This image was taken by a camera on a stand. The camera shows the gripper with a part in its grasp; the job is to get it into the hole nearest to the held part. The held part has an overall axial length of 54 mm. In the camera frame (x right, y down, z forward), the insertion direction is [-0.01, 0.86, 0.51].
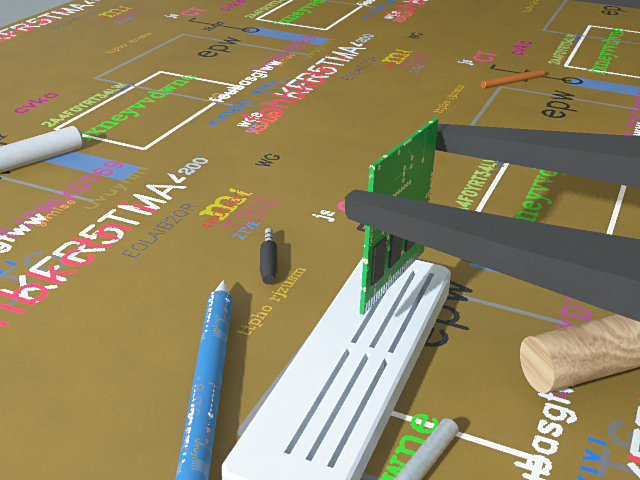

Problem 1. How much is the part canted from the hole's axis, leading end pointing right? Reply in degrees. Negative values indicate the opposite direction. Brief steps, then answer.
Leading end at [393, 280]
50 mm back along its center line: [405, 152]
If it were straight, that would be at [403, 155]
The difference has a component of 2.1 px right
At about 3.02 px/mm, that's 2.1 / 3.02 = 0.7 mm
Its back end leans asin(0.7 / 50) = 1° that way, so its leading end points left
Answer: -1
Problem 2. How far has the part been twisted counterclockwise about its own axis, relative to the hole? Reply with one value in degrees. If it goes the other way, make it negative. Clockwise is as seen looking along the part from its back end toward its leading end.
-7
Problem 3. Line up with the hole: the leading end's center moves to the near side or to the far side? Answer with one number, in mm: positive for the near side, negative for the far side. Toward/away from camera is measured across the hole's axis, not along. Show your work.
Leading end at [393, 280], hole at [394, 305]
Gap along the axis ≈ 10.7 mm
Pushed straight in, it lands at [391, 305]
Its miss has a component of 0.6 px to the far side
Scale that way ≈ 1.58 px/mm
Offset = 0.6 / 1.58 = 0.4 mm
Answer: 0.4
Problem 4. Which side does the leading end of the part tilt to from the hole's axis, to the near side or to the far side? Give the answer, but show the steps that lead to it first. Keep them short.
If it were straight, the part would be seen about 56° from end-on
It's seen about 60° from end-on
Its back end leans 60 - 56 = 4° to the far side, so its leading end points to the near side
Answer: Near side
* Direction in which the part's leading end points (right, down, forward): [-0.04, 0.88, 0.46]
